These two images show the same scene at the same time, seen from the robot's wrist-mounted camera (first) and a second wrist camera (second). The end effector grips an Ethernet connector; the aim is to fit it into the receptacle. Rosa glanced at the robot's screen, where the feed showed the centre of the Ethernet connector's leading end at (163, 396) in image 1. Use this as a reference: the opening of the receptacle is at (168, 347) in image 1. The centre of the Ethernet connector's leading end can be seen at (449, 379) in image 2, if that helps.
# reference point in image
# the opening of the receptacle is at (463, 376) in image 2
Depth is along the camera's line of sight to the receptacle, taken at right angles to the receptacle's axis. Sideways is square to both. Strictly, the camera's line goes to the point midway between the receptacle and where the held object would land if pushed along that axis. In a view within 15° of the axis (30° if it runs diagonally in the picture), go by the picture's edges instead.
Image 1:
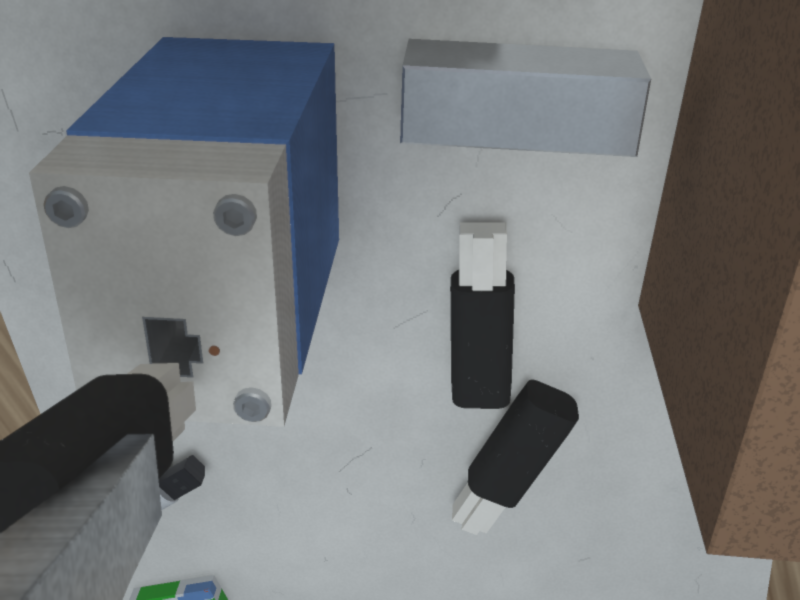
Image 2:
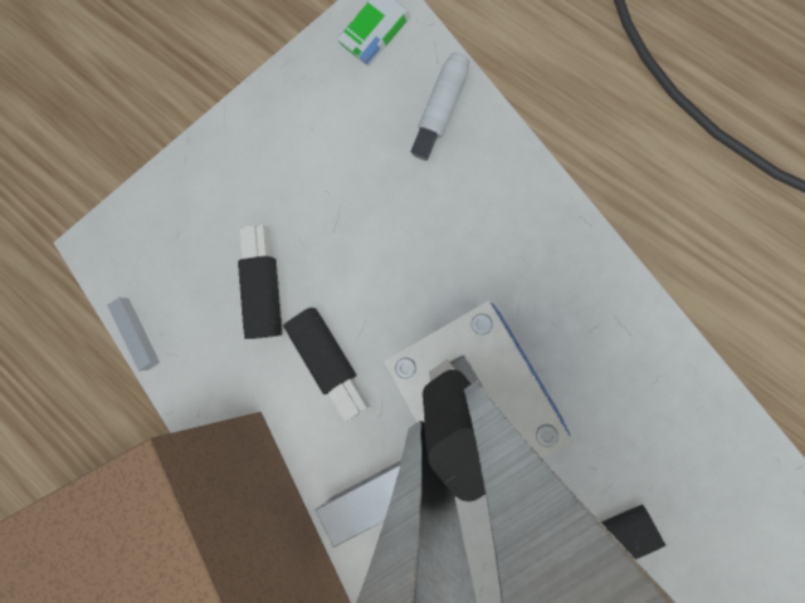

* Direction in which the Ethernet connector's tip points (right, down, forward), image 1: [0.08, -0.19, 0.98]
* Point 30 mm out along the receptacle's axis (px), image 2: (451, 382)
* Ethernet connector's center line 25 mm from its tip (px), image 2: (456, 414)
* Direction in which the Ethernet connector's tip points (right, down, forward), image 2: [0.00, -0.23, 0.97]
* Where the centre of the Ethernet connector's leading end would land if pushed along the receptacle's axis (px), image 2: (454, 377)
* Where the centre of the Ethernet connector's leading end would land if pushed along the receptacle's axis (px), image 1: (183, 353)

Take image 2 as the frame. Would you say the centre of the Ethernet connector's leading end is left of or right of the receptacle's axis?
Left

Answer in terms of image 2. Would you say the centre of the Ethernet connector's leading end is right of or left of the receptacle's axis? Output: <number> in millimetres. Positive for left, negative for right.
+2.9

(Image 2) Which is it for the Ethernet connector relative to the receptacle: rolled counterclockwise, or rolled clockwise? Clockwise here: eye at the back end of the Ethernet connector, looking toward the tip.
Counterclockwise

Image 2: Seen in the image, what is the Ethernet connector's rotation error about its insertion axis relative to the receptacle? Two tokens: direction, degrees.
anticlockwise 5

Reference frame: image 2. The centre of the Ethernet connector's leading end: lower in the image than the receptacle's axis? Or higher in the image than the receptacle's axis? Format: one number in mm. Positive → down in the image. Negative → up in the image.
+0.3

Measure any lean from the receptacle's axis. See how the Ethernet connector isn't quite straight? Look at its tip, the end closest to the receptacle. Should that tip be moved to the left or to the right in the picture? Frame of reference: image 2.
Right

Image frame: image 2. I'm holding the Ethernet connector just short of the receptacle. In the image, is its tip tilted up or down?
Up

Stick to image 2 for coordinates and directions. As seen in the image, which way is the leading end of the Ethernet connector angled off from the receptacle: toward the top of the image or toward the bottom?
top
